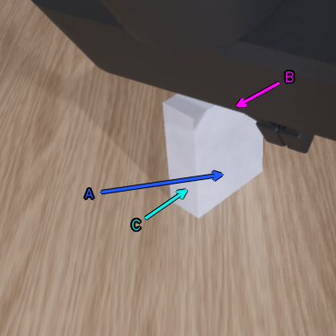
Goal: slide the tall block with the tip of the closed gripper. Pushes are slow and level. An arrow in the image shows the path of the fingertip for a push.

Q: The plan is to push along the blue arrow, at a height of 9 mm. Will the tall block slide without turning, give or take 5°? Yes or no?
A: No
